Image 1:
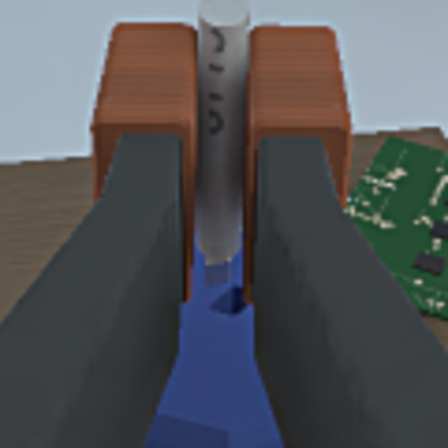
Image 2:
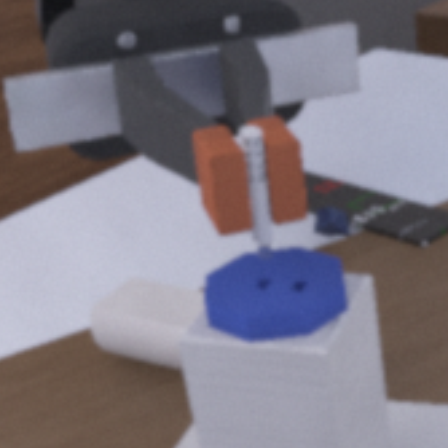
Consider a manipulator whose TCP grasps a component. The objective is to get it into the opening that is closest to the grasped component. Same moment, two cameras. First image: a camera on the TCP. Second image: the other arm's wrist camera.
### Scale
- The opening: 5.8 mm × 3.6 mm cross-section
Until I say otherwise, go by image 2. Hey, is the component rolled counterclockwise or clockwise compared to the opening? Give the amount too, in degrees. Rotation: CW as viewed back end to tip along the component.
Unclear from this view: probably between 16 degrees counterclockwise and 46 degrees counterclockwise. A closer look or another angle would help.
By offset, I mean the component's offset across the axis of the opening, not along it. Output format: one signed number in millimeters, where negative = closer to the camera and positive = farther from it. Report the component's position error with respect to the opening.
3
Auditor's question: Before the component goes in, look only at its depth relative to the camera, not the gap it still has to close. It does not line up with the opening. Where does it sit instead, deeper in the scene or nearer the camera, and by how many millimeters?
Deeper in the scene, 3 mm
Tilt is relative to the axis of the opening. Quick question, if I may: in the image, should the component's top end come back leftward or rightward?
It should come back 2° leftward.
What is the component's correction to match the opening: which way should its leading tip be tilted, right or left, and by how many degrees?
Right, 2 degrees
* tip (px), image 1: (218, 273)
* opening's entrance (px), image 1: (232, 301)
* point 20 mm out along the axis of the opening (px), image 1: (241, 167)
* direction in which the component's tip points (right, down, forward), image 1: [0.00, 0.86, 0.52]
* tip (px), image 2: (264, 255)
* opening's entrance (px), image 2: (262, 283)
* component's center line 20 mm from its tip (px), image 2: (256, 183)
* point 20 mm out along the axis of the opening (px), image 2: (252, 213)
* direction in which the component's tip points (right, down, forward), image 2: [0.03, 0.94, 0.33]
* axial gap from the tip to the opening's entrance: 7 mm
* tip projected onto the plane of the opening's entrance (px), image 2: (267, 277)
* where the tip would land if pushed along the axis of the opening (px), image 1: (215, 315)
